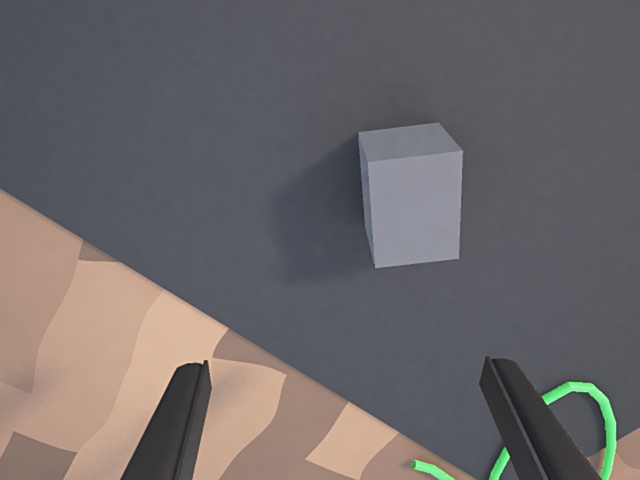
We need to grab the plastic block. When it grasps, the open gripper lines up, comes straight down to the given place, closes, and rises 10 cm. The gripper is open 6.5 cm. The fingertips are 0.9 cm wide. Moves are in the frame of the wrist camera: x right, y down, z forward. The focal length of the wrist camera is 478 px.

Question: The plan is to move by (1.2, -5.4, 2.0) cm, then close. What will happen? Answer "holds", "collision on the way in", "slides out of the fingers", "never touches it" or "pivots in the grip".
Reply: holds
